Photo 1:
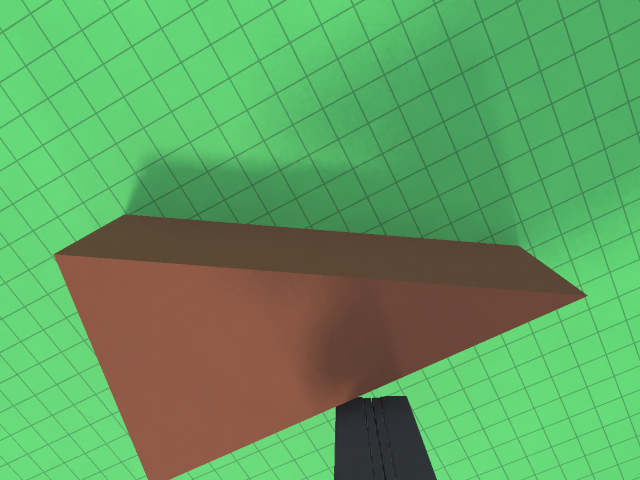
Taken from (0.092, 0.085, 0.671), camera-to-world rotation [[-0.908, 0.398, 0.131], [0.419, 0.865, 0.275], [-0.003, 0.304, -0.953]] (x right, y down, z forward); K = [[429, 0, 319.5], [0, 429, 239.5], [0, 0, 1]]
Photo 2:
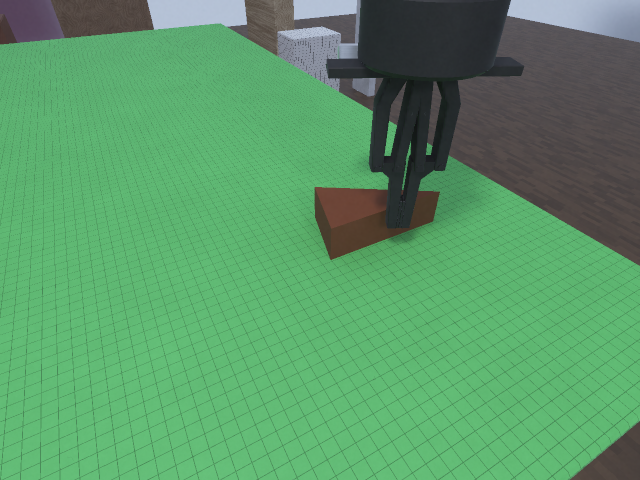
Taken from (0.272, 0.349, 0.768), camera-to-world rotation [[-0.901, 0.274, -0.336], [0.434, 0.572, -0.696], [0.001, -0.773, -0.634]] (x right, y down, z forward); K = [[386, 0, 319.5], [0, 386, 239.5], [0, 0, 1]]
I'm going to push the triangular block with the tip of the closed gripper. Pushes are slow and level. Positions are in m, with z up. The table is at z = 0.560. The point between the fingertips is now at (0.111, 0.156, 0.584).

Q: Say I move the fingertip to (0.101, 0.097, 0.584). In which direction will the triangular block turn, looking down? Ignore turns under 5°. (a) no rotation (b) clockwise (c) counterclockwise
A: c
